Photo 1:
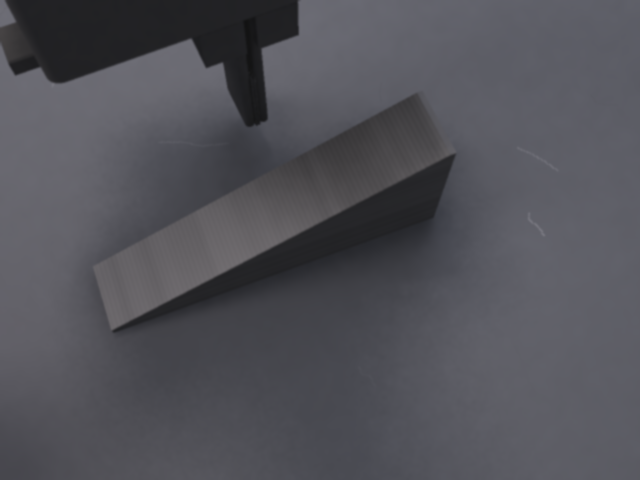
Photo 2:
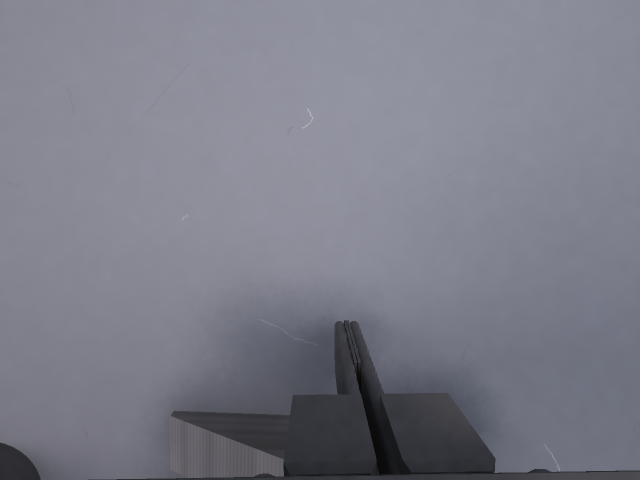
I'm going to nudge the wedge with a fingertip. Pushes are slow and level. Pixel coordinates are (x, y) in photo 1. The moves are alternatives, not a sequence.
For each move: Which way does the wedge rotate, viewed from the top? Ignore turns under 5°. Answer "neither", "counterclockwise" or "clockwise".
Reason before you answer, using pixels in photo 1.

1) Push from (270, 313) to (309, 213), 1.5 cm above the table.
Center of mass: (313, 207)
Looking along the push, its line passes 0.1 cm left of the center of mass.
The fingertip meets that side 40° from head-on, so it slides along it, and the force ends up left of the center of mass.
That turns it clockwise.
Answer: clockwise

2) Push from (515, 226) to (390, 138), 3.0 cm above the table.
Center of mass: (313, 207)
Looking along the push, its line passes 3.1 cm right of the center of mass.
Pushing on the right turns it counterclockwise.
Answer: counterclockwise

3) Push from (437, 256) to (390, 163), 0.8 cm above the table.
Center of mass: (313, 207)
Looking along the push, its line passes 3.4 cm right of the center of mass.
Pushing on the right turns it counterclockwise.
Answer: counterclockwise

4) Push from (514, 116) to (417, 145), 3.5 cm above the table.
Center of mass: (313, 207)
Looking along the push, its line passes 0.1 cm right of the center of mass.
That leaves almost no lever to turn it.
Answer: neither

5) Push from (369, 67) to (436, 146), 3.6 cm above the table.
Center of mass: (313, 207)
Looking along the push, its line passes 4.0 cm left of the center of mass.
Pushing on the left turns it clockwise.
Answer: clockwise

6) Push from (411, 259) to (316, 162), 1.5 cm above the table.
Center of mass: (313, 207)
Looking along the push, its line passes 1.3 cm right of the center of mass.
Pushing on the right turns it counterclockwise.
Answer: counterclockwise

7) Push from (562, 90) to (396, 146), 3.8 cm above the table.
Center of mass: (313, 207)
The line of the push goes through the center of mass.
That leaves almost no lever to turn it.
Answer: neither

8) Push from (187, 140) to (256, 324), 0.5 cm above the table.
Center of mass: (313, 207)
Looking along the push, its line passes 3.2 cm right of the center of mass.
Pushing on the right turns it counterclockwise.
Answer: counterclockwise
